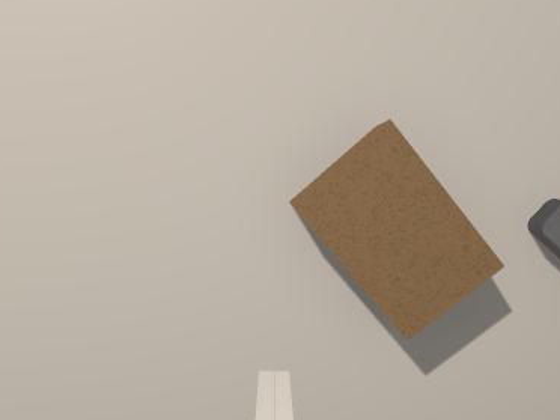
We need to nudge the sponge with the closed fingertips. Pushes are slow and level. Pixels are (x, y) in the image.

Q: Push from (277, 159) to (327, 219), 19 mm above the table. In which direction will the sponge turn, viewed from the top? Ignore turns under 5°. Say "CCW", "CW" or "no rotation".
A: CCW
